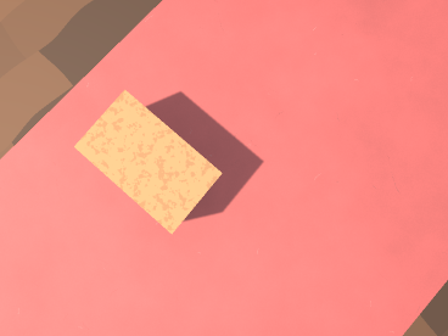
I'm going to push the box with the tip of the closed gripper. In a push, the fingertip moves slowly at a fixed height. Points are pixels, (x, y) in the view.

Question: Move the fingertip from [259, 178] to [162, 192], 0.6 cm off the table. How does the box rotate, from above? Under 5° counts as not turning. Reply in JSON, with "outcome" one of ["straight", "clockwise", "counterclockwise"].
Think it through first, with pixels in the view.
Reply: In the view, it goes mostly left.
The center of mass is at [151, 163].
The push's line passes below the center of mass.
Pushing left, below the center of mass, turns it clockwise.
Answer: {"outcome": "clockwise"}
